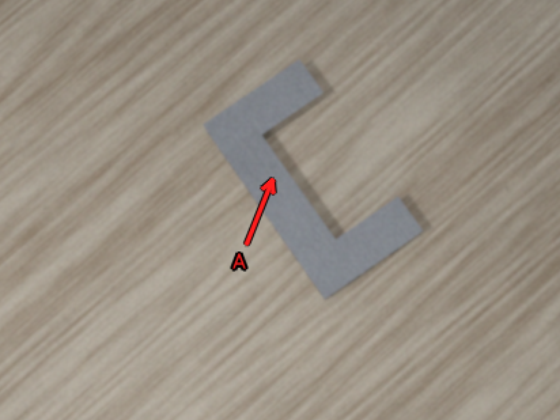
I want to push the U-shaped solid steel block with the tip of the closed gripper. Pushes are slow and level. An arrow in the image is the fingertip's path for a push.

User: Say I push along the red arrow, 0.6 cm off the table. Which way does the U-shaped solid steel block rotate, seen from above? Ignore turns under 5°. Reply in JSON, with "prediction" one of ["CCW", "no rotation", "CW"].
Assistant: {"prediction": "CW"}
